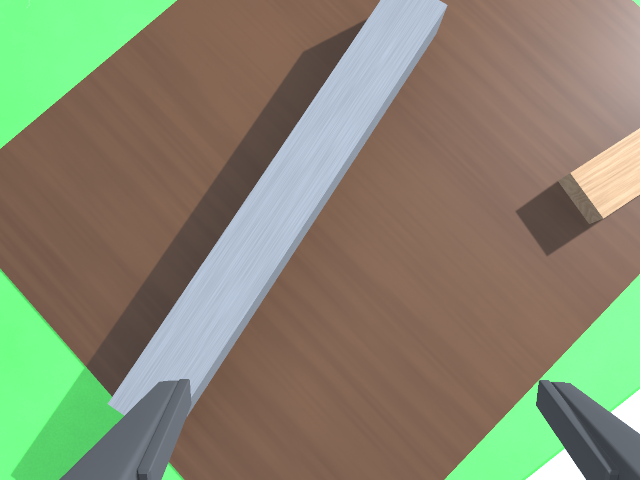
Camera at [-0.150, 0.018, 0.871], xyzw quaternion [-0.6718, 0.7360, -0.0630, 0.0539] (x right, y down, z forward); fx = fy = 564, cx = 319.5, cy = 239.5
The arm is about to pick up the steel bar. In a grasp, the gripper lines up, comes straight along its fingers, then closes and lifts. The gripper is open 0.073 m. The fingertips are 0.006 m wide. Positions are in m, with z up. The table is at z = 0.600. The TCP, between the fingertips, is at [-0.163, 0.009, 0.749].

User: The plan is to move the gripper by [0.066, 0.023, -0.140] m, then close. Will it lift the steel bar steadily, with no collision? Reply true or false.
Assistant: false

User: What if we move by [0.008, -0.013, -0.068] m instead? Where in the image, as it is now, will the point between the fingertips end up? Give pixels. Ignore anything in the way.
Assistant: [382, 342]

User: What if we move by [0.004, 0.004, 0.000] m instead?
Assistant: [343, 376]
